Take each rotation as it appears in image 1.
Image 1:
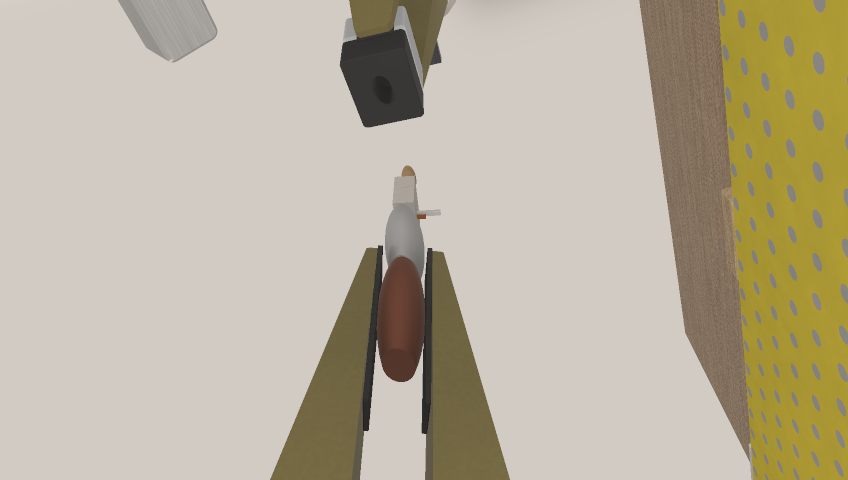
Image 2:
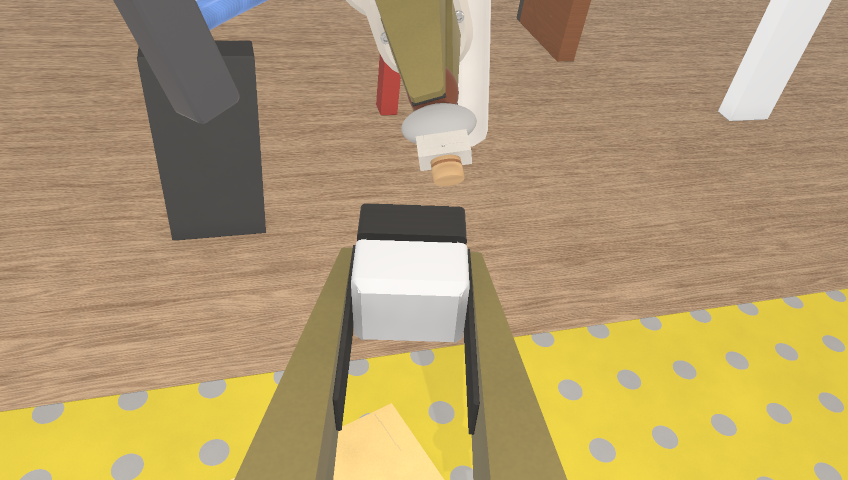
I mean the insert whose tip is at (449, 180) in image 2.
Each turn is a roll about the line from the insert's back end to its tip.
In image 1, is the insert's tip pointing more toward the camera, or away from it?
away
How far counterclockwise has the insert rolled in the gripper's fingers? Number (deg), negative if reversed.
8
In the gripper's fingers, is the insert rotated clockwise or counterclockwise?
counterclockwise
